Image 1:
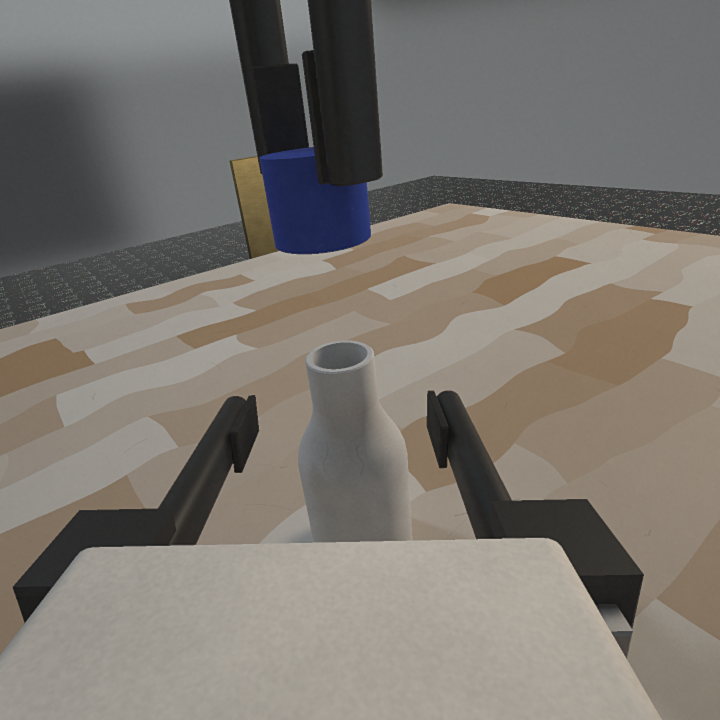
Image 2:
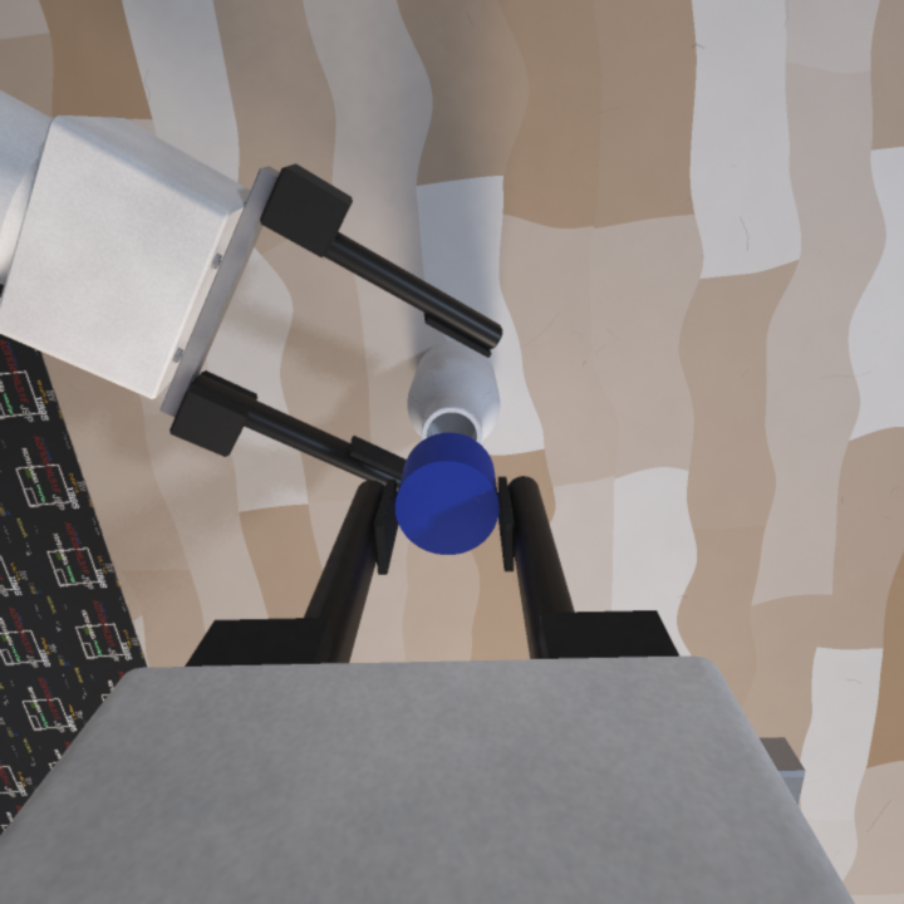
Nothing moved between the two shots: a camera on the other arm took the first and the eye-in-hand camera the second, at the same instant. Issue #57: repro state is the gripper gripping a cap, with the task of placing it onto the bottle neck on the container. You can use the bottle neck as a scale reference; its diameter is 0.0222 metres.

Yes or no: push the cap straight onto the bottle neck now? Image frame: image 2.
Yes. It's lined up and straight, so guide it straight on.
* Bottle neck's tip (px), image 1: [339, 355]
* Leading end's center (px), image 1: [323, 240]
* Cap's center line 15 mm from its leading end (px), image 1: [316, 185]
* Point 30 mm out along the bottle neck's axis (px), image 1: [327, 264]
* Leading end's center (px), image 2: [449, 475]
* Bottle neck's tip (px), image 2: [451, 436]
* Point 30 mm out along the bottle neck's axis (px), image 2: [449, 467]
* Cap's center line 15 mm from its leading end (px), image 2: [448, 496]
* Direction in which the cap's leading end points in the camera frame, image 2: [0.00, -0.33, 0.94]
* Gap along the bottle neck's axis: 37.1 mm
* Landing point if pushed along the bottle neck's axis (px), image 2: [451, 435]
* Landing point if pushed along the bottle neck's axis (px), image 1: [338, 355]

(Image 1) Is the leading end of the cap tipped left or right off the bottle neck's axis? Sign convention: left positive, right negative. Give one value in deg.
0
